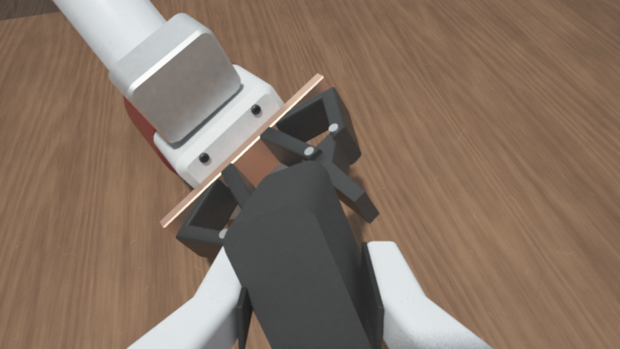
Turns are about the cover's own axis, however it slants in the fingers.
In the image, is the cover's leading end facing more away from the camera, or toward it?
away

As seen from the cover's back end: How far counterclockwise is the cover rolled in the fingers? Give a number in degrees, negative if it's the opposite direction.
22
